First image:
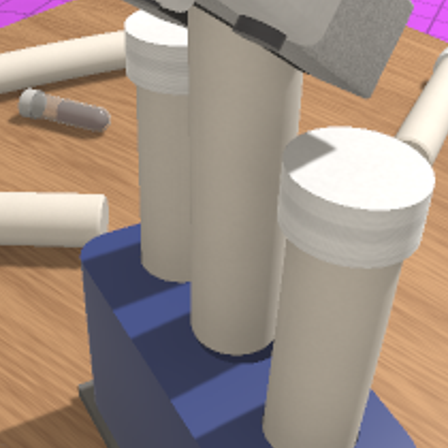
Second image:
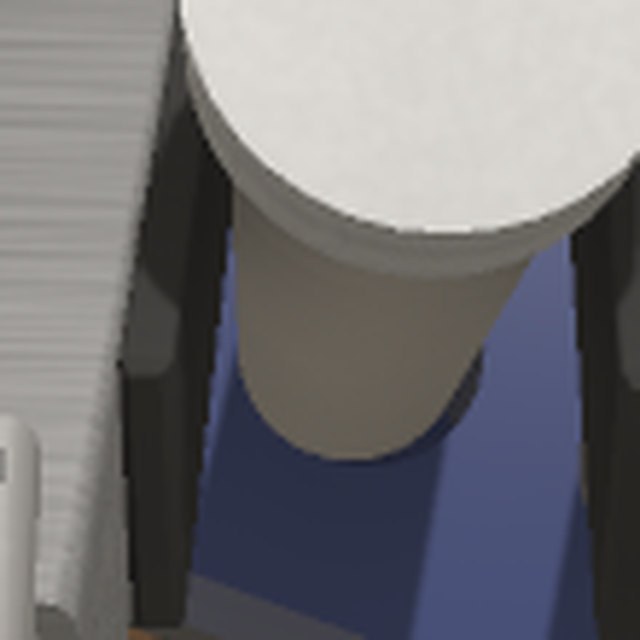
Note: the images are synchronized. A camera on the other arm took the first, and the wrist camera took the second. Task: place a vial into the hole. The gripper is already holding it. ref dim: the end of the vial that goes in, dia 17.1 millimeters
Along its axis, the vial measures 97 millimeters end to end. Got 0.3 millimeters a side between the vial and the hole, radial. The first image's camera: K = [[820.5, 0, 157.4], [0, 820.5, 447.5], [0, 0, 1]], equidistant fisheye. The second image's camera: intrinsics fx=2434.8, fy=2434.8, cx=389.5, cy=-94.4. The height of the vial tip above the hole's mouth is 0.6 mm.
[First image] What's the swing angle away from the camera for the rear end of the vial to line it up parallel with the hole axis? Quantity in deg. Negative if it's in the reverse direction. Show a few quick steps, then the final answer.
If it were straight, the vial would be seen about 47° from end-on
It's seen about 43° from end-on
Its rear end leans 47 - 43 = 4° nearer to the camera, so its lower end points further from the camera
=> +4
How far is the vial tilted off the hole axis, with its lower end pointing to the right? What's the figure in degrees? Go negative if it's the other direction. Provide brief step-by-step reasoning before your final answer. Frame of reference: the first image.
Lower end at (234, 325)
50 mm back along its center line: (244, 105)
If it were straight, that would be at (250, 96)
The difference has a component of 5.3 px to the left
At about 6.49 px/mm, that's 5.3 / 6.49 = 0.8 mm
Its rear end leans asin(0.8 / 50) = 1° that way, so its lower end points to the right
=> +1
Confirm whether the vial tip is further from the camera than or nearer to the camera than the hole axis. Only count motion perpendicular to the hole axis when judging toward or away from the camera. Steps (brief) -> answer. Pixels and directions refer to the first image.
Lower end at (234, 325), hole at (240, 331)
Gap along the axis ≈ 0.6 mm
Pushed straight in, it lands at (234, 327)
Its miss has a component of 3.2 px further from the camera
Scale that way ≈ 3.52 px/mm
Offset = 3.2 / 3.52 = 0.9 mm
=> Further
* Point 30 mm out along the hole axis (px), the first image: (250, 205)
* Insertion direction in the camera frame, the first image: [0.01, 0.61, 0.79]
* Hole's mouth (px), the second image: (369, 349)
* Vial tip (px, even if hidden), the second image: (350, 347)
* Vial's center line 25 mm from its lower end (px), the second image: (364, 291)
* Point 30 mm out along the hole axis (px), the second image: (378, 253)
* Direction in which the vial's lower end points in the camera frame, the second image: [-0.05, 0.32, 0.95]
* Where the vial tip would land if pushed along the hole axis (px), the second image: (350, 349)
